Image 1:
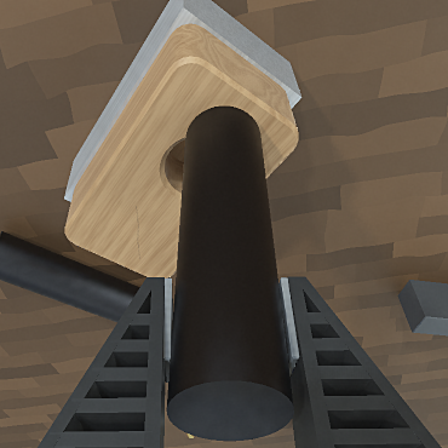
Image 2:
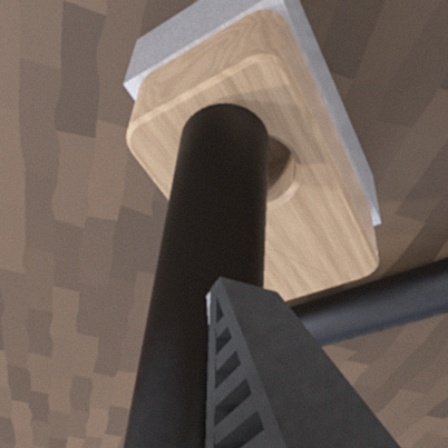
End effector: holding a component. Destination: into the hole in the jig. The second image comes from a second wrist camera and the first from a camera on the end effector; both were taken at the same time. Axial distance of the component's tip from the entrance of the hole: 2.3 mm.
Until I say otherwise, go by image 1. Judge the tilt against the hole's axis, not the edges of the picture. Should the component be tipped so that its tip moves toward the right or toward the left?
Its tip should move toward the left.
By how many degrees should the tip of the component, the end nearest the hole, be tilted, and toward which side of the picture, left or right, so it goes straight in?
3° to the left
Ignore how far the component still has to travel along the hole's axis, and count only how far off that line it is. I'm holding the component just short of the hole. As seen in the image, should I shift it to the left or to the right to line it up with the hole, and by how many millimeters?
To the left, 9.7 mm
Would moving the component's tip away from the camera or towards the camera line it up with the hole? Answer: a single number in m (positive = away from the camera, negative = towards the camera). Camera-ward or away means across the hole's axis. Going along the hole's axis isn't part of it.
0.0141
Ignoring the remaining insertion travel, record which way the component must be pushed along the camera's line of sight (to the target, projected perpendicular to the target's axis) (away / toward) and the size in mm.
Away, 14.1 mm
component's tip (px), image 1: (223, 141)
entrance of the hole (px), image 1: (200, 171)
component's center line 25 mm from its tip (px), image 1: (224, 181)
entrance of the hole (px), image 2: (253, 175)
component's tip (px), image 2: (224, 143)
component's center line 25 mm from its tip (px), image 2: (218, 195)
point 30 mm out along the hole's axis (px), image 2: (251, 235)
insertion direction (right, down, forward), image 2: [0.11, -0.79, 0.60]
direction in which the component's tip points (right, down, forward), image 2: [0.12, -0.82, 0.56]
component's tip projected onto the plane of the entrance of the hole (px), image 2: (224, 139)
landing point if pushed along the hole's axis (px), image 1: (222, 138)
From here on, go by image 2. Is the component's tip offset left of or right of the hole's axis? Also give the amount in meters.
left, 0.0101 m
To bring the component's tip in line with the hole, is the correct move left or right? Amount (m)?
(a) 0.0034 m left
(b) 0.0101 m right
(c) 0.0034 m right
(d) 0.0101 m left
b
